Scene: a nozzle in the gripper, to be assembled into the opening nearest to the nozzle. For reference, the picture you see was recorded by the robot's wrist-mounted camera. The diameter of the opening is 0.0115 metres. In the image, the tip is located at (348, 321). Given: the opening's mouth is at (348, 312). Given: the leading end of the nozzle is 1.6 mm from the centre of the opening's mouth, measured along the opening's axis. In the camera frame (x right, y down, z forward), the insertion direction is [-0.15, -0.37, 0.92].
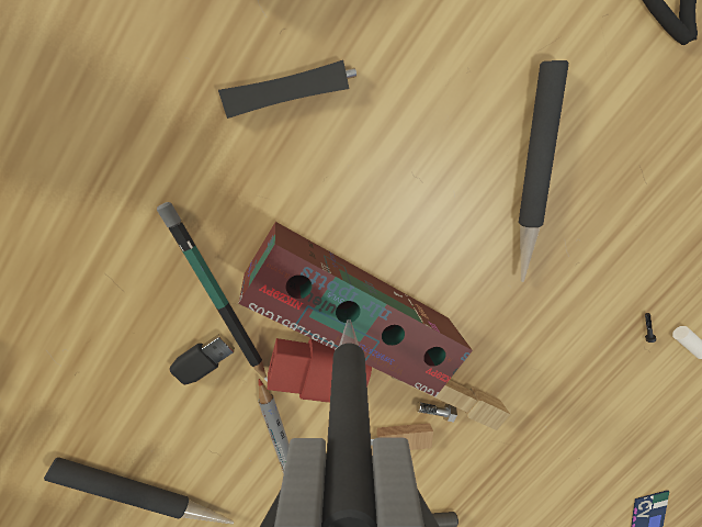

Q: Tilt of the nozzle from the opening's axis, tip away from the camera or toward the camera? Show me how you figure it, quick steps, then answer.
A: Tip at (348, 321)
50 mm back along its center line: (349, 381)
If it were straight, that would be at (369, 391)
The difference has a component of 14.1 px toward the camera
At about 2.32 px/mm, that's 14.1 / 2.32 = 6.1 mm
Its back end leans asin(6.1 / 50) = 7° that way, so its tip points away from the camera
Answer: Away
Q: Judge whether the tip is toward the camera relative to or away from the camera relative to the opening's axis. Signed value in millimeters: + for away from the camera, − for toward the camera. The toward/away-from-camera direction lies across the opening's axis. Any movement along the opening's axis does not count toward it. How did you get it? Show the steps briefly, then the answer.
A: Tip at (348, 321), opening at (348, 312)
Gap along the axis ≈ 1.6 mm
Pushed straight in, it lands at (348, 319)
Its miss has a component of 7.3 px away from the camera
Scale that way ≈ 1.91 px/mm
Offset = 7.3 / 1.91 = 3.8 mm
Answer: 3.8
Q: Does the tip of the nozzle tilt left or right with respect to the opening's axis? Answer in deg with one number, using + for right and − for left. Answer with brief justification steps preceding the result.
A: Tip at (348, 321)
50 mm back along its center line: (349, 381)
If it were straight, that would be at (369, 391)
The difference has a component of 17.0 px left
At about 2.87 px/mm, that's 17.0 / 2.87 = 5.9 mm
Its back end leans asin(5.9 / 50) = 7° that way, so its tip points right
Answer: 7
